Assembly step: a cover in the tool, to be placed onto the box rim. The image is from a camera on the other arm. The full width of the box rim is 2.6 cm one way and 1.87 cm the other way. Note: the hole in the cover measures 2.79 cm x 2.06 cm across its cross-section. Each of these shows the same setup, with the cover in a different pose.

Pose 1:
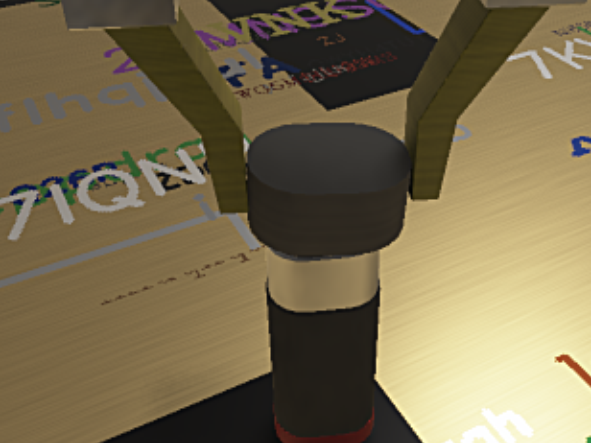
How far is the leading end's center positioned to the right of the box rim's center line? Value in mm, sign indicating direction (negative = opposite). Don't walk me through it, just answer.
0.6

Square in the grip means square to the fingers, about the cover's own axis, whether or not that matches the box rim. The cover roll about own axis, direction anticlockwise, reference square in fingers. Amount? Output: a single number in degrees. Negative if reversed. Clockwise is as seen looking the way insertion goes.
0

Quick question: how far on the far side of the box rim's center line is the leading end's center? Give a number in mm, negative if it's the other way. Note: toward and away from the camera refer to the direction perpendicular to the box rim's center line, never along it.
-6.6

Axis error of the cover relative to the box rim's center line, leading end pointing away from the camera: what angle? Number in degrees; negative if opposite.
0

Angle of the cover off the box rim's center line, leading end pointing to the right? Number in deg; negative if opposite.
-3
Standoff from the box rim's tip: 9.6 mm

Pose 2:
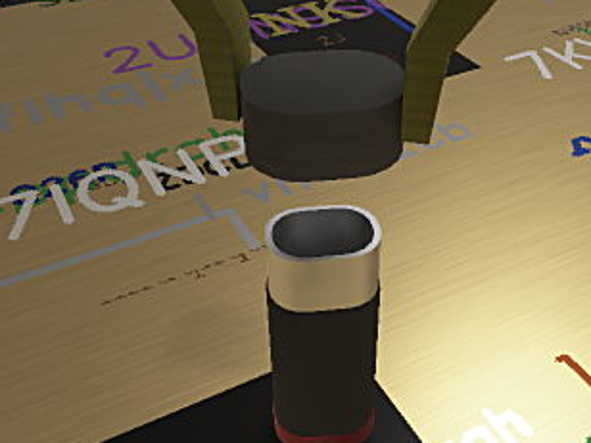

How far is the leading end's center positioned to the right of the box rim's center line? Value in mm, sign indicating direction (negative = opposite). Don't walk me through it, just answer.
0.3

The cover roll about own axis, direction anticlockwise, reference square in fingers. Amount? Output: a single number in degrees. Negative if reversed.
21

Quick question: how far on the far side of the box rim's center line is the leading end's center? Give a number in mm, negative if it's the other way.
0.1

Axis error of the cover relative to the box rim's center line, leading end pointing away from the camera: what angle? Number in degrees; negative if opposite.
0

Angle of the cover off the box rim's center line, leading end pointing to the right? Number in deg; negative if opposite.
0
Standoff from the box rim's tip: 22.9 mm

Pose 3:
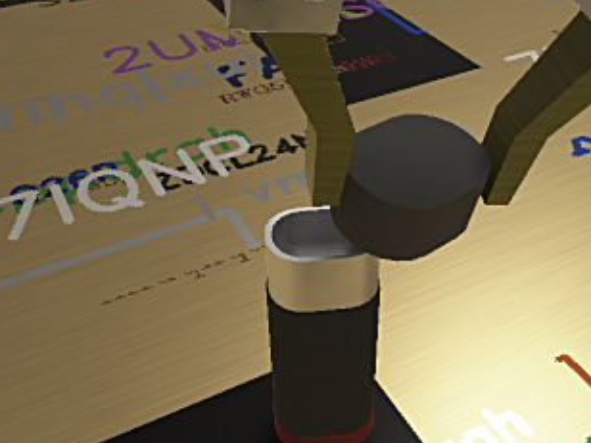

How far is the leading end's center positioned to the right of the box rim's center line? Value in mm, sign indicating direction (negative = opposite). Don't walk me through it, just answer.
17.0

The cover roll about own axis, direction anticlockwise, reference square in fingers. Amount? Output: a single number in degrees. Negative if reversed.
30

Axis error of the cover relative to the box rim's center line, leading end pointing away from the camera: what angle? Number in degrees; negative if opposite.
5

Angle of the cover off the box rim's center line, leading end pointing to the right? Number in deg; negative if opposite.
-10
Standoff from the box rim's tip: 6.6 mm

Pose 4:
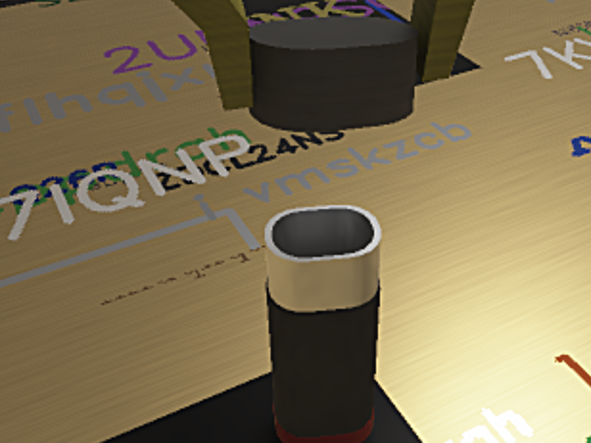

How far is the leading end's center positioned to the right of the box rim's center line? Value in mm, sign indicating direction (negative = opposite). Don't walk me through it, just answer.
1.8

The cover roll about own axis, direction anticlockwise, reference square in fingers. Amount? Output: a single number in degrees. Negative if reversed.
7

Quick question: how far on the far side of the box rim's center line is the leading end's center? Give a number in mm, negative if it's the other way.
-1.1

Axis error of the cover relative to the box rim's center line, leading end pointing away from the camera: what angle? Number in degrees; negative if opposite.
-12

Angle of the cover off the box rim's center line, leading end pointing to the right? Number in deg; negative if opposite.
-1
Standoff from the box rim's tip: 32.3 mm

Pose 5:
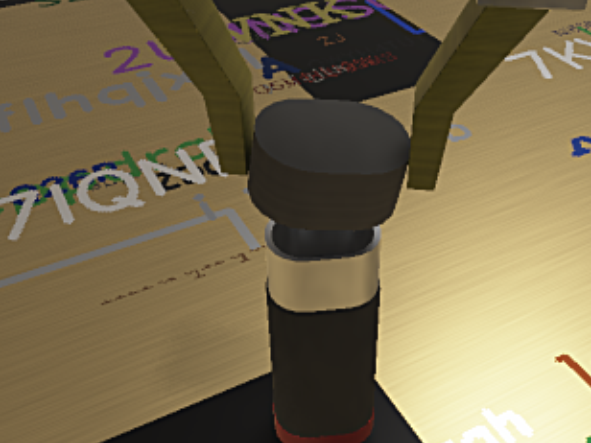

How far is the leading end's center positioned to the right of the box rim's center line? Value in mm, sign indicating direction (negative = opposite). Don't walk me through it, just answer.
-0.1

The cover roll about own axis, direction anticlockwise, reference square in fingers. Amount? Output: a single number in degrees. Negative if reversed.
16

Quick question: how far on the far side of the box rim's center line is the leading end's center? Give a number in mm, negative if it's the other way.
0.9

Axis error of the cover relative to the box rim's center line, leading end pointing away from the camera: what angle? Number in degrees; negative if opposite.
4

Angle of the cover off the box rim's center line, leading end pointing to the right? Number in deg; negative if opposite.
-9
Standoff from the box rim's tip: 10.7 mm

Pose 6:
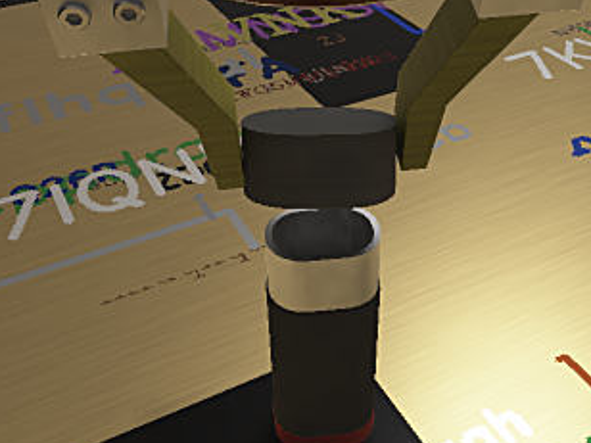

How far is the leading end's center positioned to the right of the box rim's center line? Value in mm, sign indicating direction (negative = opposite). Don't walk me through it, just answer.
-0.6

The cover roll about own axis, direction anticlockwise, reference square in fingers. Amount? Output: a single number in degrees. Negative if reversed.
-7

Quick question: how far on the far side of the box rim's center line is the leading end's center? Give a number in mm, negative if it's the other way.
-0.1

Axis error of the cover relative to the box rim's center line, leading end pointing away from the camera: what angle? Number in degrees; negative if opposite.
-18
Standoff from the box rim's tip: 11.7 mm

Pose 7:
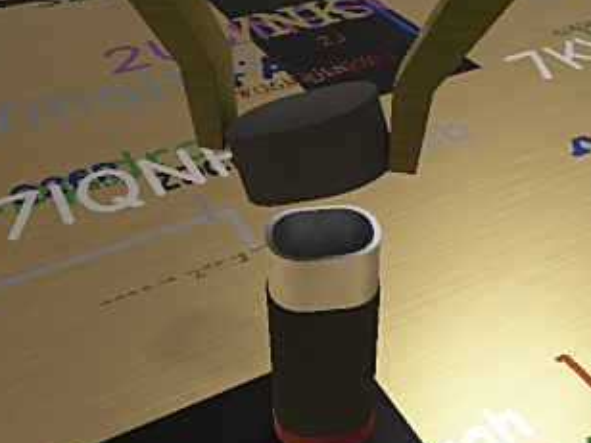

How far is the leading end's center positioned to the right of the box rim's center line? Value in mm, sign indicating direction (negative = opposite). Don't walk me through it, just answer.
-0.3

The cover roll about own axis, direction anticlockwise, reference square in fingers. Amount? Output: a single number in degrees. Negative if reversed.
-2

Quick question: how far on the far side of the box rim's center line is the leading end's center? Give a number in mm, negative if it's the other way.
-0.6

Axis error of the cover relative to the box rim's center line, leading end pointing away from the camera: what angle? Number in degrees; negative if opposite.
-14

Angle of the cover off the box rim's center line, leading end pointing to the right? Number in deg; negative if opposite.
17
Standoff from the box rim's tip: 15.7 mm

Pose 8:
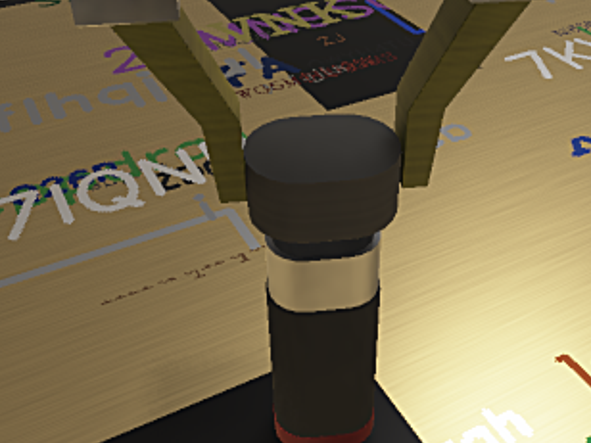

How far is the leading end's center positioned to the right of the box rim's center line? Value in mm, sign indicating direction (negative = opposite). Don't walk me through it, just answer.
0.0

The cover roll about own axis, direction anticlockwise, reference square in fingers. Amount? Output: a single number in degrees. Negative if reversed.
0

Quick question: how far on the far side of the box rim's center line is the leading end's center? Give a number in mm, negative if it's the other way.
0.0

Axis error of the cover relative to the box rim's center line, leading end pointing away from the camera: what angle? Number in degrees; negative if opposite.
0

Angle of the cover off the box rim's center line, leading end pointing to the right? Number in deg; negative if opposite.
0
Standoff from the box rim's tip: 7.6 mm
